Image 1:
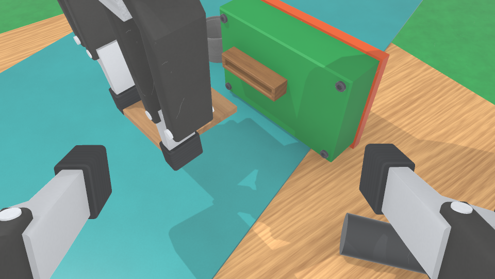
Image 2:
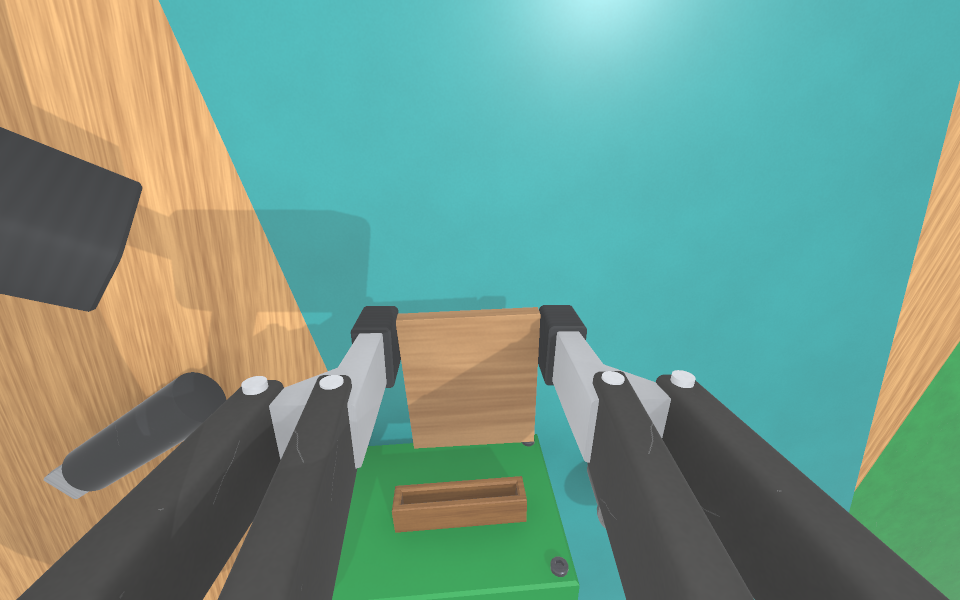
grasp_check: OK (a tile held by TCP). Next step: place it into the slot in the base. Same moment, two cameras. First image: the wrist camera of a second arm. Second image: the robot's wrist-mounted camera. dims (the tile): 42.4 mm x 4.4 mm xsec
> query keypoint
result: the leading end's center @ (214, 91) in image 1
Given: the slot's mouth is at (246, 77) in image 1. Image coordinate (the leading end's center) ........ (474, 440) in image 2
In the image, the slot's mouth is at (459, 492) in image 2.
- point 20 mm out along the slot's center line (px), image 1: (223, 91)
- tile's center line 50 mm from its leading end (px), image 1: (147, 129)
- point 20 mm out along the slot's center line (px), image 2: (457, 452)
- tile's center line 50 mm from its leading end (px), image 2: (468, 321)
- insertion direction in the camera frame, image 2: [0.02, 0.91, 0.42]
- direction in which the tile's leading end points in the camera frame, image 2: [0.03, 0.88, 0.48]
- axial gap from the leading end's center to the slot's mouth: 22 mm
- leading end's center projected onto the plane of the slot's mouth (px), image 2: (475, 485)
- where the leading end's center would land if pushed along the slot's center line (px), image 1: (240, 75)
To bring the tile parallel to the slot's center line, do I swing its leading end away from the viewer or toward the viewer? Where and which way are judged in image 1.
toward
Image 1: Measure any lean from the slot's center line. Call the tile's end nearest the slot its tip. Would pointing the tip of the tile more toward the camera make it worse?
No
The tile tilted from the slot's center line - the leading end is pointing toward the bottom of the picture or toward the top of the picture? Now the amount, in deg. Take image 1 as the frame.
down, 2°
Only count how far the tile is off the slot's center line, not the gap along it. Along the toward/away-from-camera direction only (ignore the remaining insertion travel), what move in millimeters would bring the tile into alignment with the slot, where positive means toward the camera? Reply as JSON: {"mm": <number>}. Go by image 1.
{"mm": 6}
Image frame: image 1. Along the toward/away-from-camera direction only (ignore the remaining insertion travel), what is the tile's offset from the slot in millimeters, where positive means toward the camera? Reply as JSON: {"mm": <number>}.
{"mm": -6}
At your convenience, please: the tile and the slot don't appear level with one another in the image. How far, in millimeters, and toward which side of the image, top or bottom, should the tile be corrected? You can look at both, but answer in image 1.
Toward the bottom, 3 mm
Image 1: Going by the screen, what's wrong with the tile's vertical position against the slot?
It's high
